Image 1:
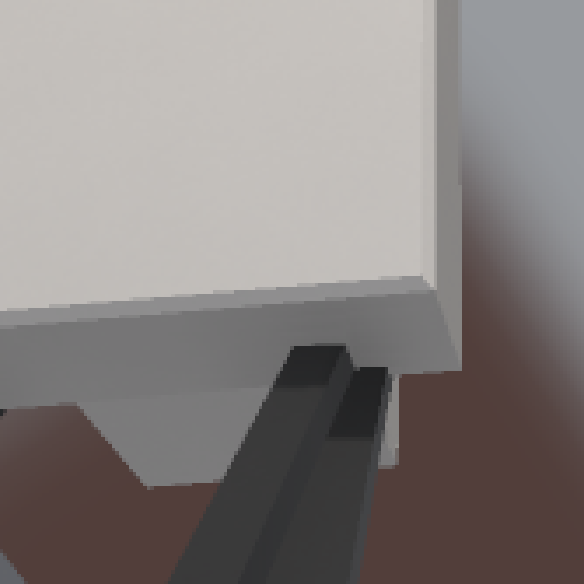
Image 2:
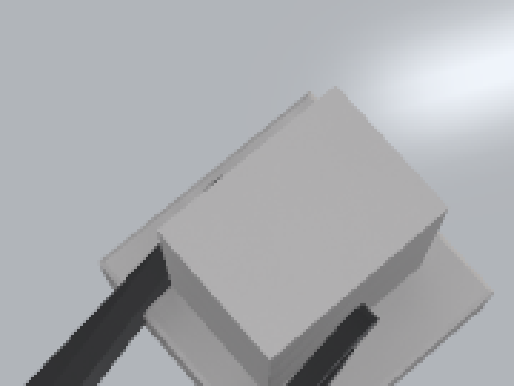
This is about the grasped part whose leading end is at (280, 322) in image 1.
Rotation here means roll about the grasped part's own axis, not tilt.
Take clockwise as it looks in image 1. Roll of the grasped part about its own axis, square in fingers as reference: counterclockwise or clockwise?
counterclockwise
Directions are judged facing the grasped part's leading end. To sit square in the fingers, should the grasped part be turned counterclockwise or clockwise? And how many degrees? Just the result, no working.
counterclockwise, 5°
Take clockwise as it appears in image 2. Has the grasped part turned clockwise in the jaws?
yes
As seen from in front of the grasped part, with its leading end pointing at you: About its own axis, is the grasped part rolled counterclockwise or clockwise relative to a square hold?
clockwise
